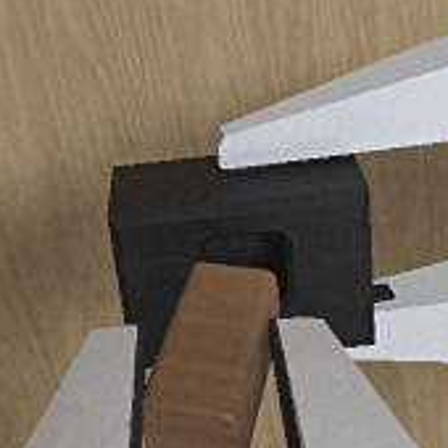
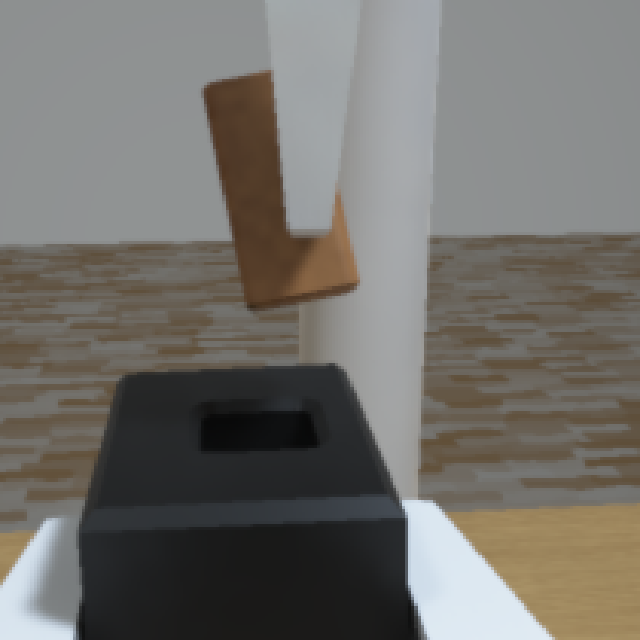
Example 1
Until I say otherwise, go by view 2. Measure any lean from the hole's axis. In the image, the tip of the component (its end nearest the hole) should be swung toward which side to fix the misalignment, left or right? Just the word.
left

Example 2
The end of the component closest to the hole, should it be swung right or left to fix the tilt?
It should be swung left.

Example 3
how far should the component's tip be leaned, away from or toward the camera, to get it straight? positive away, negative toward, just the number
+18°

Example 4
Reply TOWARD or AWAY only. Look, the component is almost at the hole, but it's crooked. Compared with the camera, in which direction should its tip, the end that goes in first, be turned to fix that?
AWAY

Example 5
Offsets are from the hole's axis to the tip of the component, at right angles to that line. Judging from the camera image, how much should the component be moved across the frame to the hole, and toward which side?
7 mm toward the left

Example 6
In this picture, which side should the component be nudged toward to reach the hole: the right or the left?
It should be nudged toward the left.

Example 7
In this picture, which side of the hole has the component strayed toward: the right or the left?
It has strayed toward the right.

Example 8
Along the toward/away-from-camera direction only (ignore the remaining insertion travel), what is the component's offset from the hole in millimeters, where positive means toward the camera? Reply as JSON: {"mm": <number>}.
{"mm": -3}

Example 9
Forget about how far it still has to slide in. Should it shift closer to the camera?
Yes
